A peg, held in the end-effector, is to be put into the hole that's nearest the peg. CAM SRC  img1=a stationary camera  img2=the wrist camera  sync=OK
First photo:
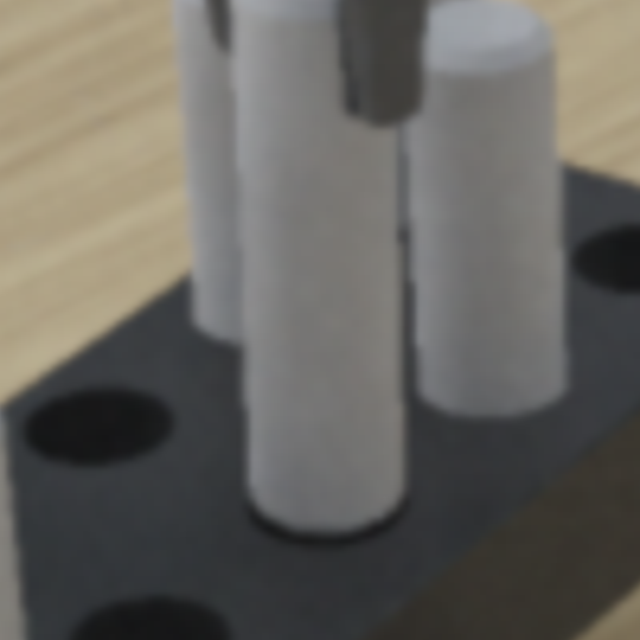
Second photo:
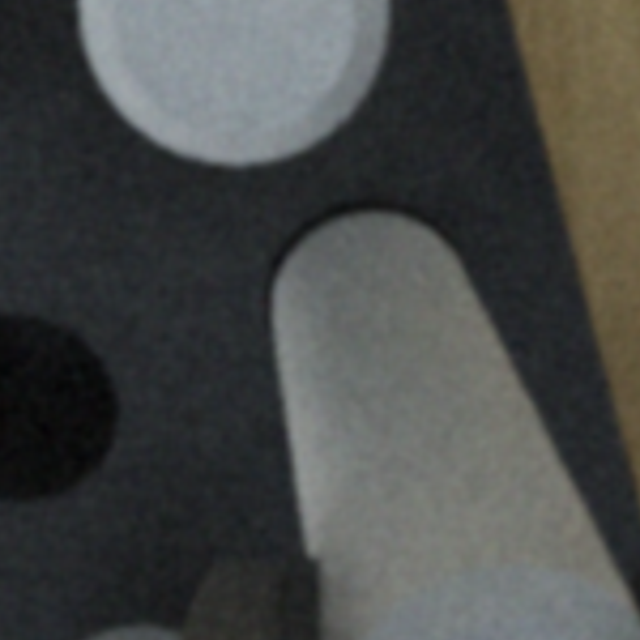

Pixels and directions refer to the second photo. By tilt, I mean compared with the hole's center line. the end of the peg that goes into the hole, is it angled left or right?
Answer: left

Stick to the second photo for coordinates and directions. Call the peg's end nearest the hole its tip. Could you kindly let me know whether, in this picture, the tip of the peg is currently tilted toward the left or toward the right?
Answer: The tip is tilted toward the left.

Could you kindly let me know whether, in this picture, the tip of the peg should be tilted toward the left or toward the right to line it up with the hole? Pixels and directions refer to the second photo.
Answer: The tip should be tilted toward the right.
